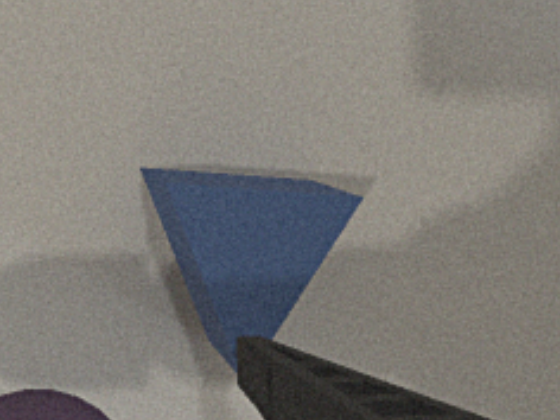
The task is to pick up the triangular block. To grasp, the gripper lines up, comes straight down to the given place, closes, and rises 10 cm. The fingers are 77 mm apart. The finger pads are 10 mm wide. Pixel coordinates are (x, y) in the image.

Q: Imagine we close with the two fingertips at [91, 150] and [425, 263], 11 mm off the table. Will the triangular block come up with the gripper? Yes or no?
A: Yes
